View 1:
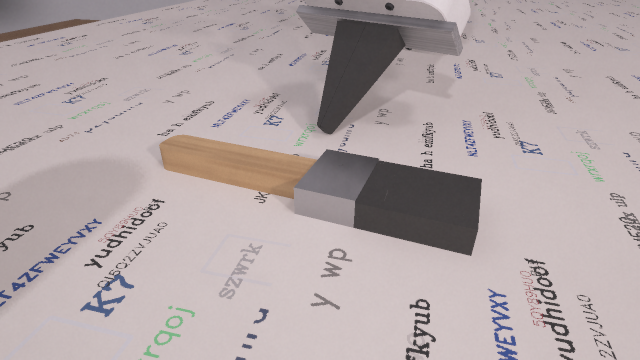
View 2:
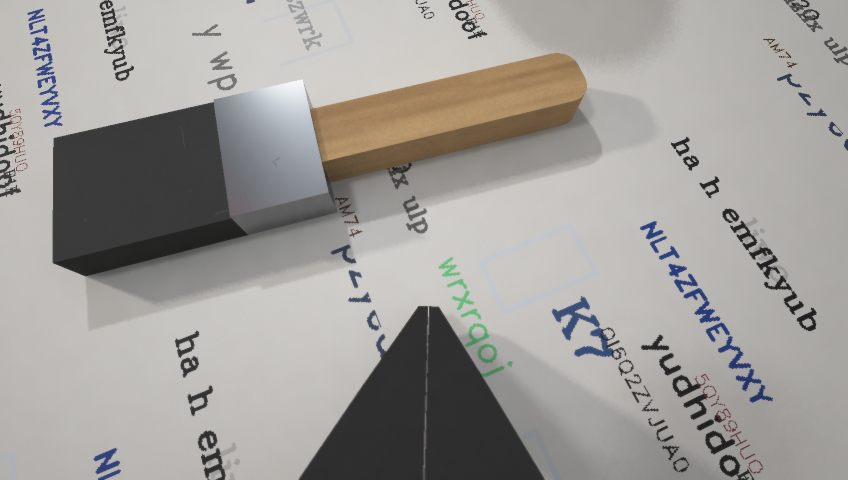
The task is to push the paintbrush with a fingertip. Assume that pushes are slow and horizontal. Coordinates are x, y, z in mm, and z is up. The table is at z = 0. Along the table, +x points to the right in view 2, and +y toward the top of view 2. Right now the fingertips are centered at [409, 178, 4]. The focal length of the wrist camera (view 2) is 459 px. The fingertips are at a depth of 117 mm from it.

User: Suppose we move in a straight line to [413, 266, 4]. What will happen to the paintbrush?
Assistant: It slides, and turns counterclockwise by about 25° (seen from above).
